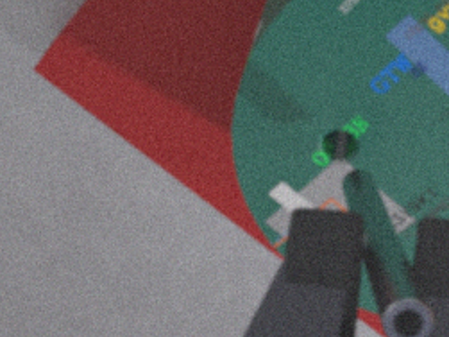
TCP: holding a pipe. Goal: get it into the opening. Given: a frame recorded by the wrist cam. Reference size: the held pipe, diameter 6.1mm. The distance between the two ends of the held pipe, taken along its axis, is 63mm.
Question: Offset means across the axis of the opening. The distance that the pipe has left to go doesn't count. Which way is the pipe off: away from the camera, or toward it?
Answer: away
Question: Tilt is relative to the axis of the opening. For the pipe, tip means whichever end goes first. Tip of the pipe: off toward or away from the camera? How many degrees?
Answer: Away, 20°
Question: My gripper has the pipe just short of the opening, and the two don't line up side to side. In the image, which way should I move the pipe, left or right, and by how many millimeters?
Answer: Left, 4.4 mm
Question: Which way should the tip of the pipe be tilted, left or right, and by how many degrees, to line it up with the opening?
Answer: Right, 6 degrees
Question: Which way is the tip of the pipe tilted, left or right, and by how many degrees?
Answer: Left, 6 degrees
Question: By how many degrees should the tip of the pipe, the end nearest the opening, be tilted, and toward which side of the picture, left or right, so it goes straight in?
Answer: 6° to the right
